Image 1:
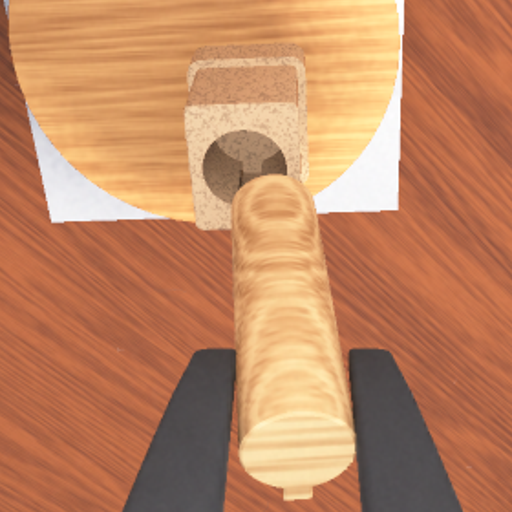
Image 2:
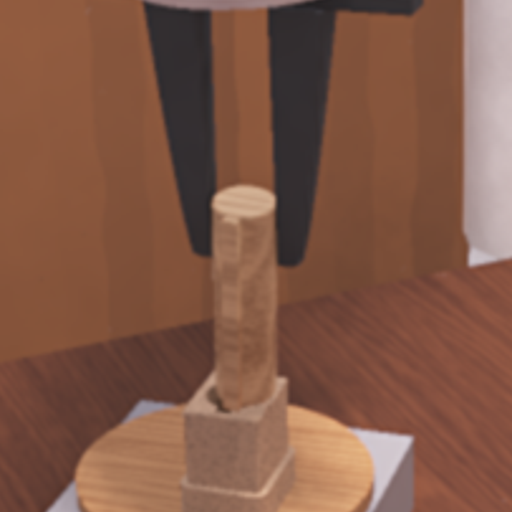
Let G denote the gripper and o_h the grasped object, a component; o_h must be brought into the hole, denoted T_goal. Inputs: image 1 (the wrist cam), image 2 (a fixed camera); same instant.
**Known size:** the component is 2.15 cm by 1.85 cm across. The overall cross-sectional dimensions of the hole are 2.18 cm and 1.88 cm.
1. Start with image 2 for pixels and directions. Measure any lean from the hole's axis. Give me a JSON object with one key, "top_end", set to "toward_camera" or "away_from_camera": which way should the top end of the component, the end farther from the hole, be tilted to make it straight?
{"top_end": "away_from_camera"}
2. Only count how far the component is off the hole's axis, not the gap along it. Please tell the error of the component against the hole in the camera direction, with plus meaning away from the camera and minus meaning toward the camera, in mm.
-9 mm
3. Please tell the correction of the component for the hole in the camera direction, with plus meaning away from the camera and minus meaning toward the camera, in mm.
+9 mm
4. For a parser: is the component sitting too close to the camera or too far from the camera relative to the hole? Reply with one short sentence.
It is too close to the camera.
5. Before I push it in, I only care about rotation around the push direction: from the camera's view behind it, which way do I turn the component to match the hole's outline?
Counterclockwise
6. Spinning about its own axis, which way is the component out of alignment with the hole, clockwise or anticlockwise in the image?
It's out clockwise.
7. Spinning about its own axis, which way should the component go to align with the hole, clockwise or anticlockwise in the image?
It should go anticlockwise.
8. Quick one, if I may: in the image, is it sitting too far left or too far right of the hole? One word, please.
right
